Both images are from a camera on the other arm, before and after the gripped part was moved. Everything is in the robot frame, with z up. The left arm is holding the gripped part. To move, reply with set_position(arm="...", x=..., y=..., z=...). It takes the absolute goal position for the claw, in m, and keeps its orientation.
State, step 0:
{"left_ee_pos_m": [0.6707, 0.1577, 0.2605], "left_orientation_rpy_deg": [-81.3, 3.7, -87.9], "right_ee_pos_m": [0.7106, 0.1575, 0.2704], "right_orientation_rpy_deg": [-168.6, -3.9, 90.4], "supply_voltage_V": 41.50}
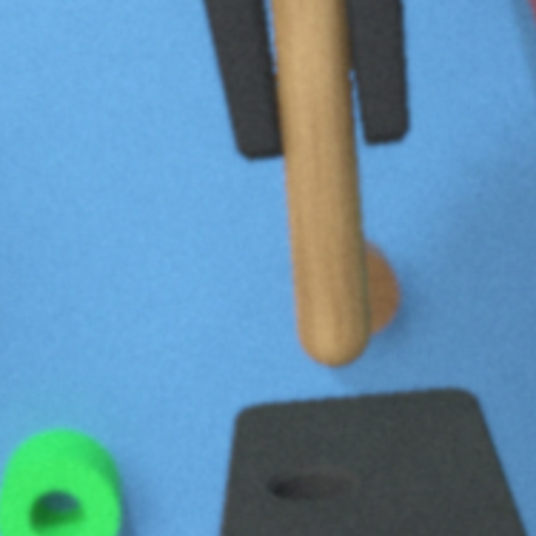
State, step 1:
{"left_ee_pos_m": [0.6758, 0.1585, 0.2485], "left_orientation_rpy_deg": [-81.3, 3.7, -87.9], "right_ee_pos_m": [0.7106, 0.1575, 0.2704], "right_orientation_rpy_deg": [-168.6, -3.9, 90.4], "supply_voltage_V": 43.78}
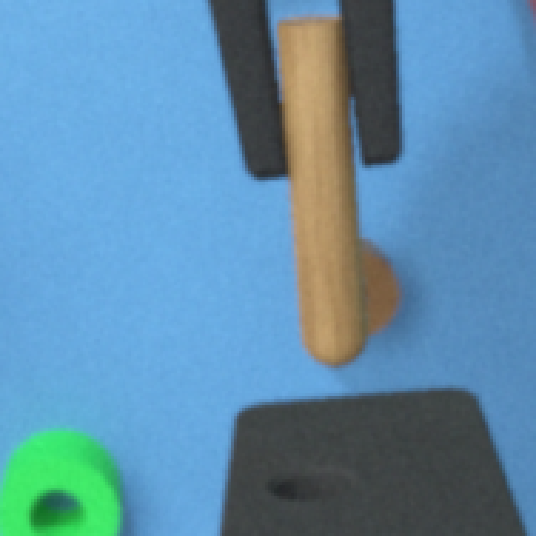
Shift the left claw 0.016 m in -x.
set_position(arm="left", x=0.6598, y=0.1585, z=0.2485)
